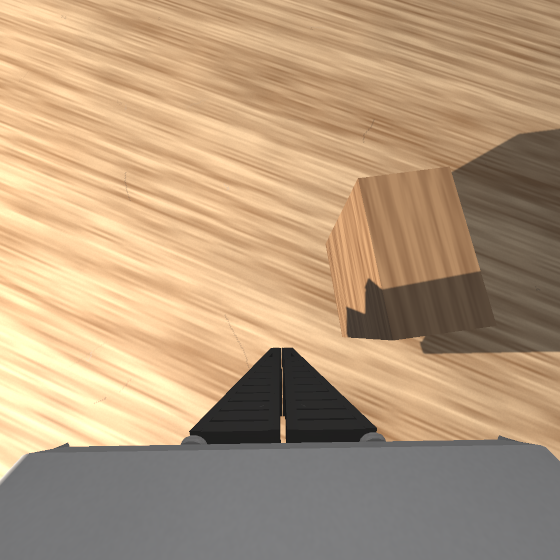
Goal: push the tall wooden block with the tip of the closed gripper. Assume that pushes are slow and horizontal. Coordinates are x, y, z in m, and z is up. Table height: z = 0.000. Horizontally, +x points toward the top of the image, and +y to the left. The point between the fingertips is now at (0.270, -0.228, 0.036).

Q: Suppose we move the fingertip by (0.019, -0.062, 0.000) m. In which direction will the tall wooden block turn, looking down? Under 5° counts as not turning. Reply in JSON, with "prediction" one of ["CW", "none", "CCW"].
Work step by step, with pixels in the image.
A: The push goes from (281, 363) to (438, 314).
In the image, it goes mostly right.
The center of mass is at (383, 271). Projected to the push's height, it's at (387, 269).
The push's line passes below the center of mass.
Pushing right, below the center of mass, turns it counterclockwise.
Answer: {"prediction": "CCW"}
